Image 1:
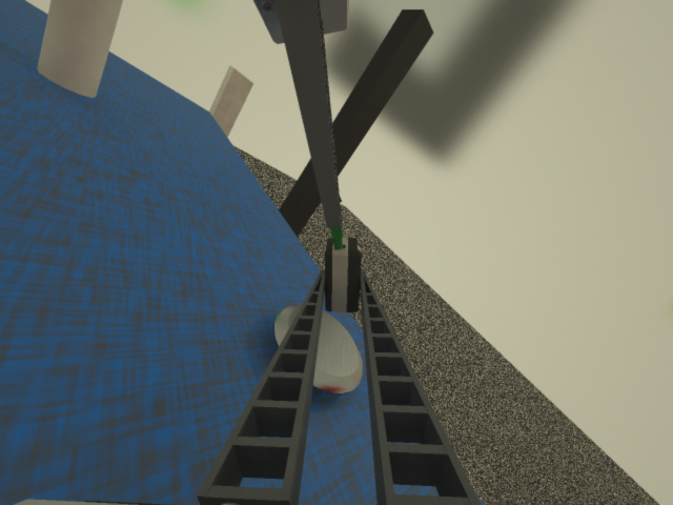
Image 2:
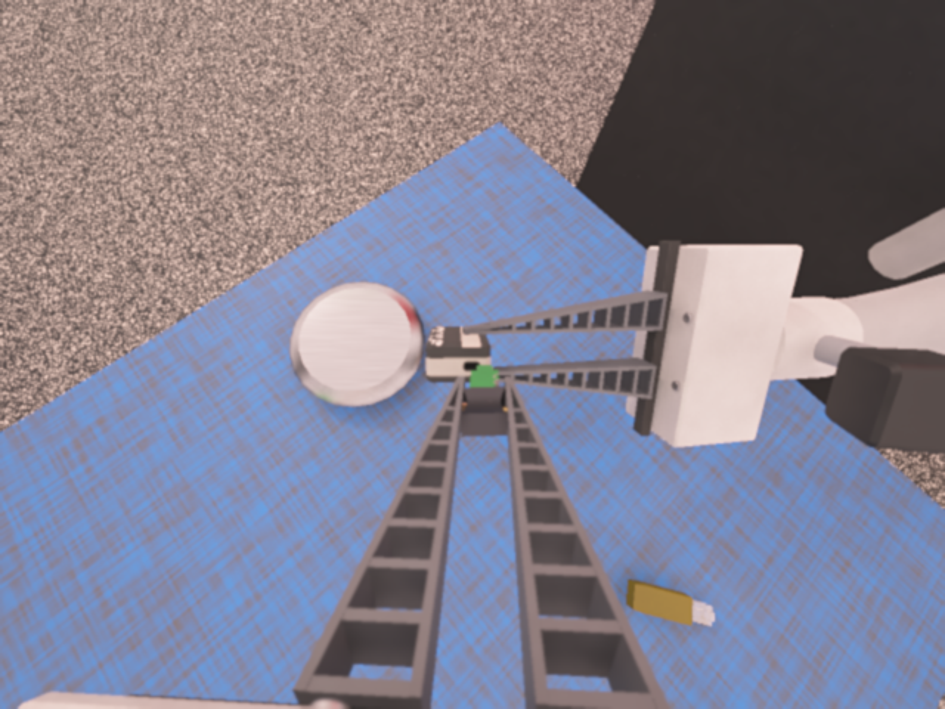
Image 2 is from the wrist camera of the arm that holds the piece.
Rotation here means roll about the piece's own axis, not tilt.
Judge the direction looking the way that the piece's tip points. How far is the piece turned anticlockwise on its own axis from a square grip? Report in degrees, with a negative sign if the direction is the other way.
4
